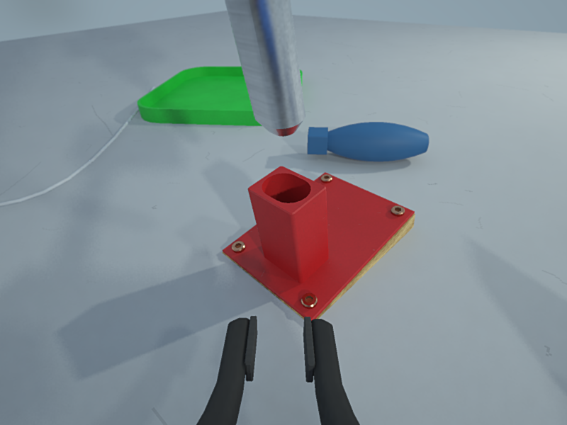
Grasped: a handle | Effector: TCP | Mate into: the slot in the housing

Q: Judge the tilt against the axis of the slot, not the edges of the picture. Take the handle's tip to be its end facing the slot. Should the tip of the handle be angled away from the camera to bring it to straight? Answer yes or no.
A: no
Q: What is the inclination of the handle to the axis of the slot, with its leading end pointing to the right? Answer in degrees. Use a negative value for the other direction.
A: 3
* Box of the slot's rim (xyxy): [261, 173, 310, 202]
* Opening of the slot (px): (285, 187)
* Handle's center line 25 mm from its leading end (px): (262, 30)
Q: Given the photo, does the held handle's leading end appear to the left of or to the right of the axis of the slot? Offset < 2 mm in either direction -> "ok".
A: ok
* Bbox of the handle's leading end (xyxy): [267, 120, 296, 136]
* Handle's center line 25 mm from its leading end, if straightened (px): (268, 28)
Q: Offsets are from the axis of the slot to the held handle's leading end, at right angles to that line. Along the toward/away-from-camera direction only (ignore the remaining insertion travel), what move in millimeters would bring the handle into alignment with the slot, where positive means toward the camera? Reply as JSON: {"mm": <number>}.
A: {"mm": -5.3}
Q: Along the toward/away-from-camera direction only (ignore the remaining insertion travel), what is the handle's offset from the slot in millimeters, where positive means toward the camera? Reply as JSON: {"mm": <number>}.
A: {"mm": 5.3}
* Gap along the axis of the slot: 0.0248 m
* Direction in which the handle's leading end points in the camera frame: [0.17, 0.69, 0.70]
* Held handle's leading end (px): (281, 128)
